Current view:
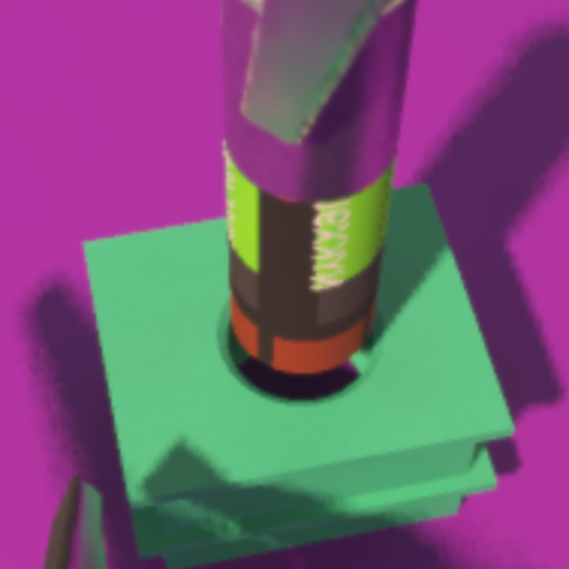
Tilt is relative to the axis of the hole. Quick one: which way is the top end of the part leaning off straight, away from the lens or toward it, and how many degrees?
Toward the lens, 3°
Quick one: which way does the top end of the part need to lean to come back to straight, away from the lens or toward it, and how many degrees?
Away from the lens, 3°
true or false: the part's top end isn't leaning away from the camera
true
